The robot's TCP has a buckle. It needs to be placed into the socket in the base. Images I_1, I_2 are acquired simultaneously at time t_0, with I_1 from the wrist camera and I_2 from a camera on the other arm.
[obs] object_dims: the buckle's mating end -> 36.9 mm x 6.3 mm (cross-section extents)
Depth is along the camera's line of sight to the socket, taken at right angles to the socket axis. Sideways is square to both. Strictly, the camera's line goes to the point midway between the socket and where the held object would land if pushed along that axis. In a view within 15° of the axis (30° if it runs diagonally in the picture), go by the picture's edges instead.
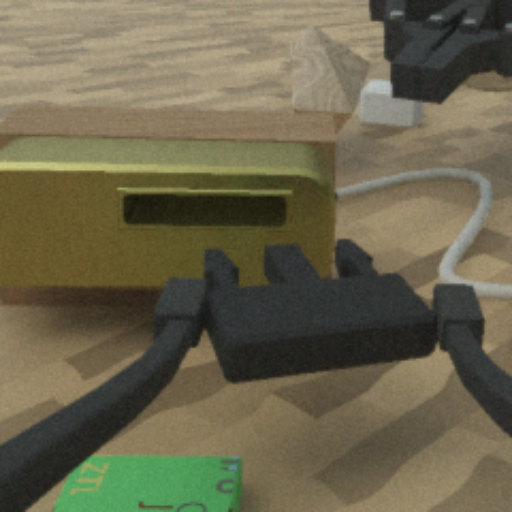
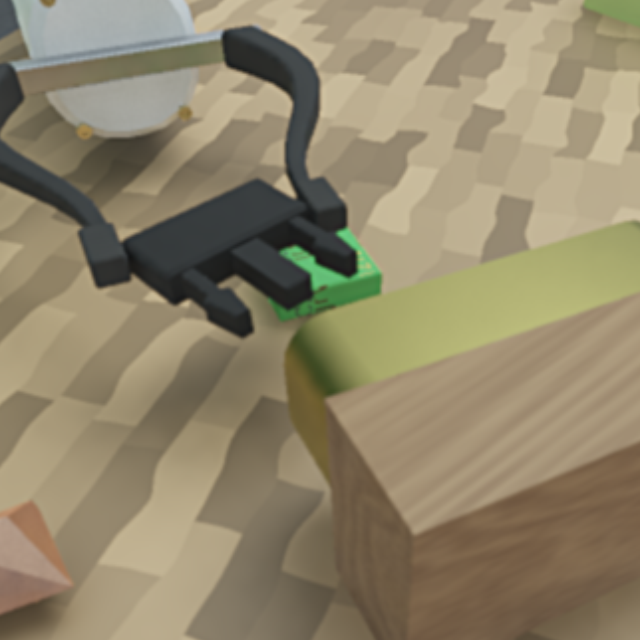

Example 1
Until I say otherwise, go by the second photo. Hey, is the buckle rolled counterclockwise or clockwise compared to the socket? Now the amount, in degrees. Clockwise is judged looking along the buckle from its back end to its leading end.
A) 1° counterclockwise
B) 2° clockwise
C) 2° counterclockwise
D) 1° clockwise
B

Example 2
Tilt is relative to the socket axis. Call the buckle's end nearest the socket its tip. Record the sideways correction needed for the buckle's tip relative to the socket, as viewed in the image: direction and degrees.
Left, 15°

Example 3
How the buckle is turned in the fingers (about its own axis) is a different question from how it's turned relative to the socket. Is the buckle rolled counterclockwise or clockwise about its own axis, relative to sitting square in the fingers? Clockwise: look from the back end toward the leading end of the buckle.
Clockwise
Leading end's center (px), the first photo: (279, 256)
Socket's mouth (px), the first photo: (205, 210)
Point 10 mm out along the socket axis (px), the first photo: (201, 226)
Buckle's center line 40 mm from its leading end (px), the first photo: (337, 348)
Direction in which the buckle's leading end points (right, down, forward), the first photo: [-0.39, -0.31, 0.86]
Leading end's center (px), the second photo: (301, 293)
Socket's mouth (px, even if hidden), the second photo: (423, 315)
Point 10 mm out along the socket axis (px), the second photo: (399, 289)
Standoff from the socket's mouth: 21.2 mm
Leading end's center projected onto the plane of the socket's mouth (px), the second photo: (343, 351)
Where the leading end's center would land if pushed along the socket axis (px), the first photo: (281, 221)

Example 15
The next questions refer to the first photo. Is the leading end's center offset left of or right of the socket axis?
Right

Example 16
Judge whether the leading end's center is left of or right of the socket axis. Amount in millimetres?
Right, 18.1 mm
